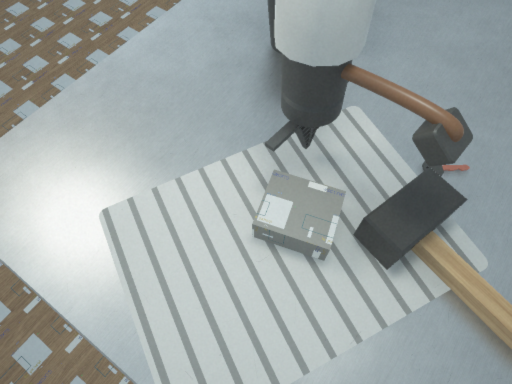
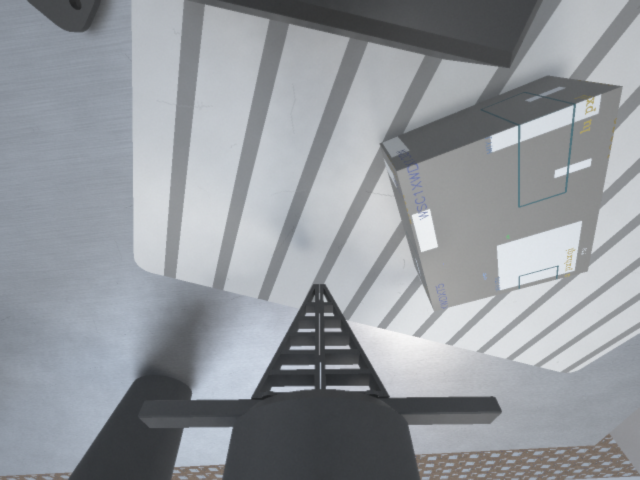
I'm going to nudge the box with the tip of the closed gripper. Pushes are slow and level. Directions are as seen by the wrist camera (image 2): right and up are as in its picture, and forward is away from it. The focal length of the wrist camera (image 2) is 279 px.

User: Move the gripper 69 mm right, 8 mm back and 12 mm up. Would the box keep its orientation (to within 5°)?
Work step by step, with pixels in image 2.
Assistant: The push goes from (319, 287) to (447, 266).
In image 2, it goes mostly right.
The center of mass is at (483, 207).
The push's line passes below the center of mass.
Pushing right, below the center of mass, turns it counterclockwise.
Answer: No.
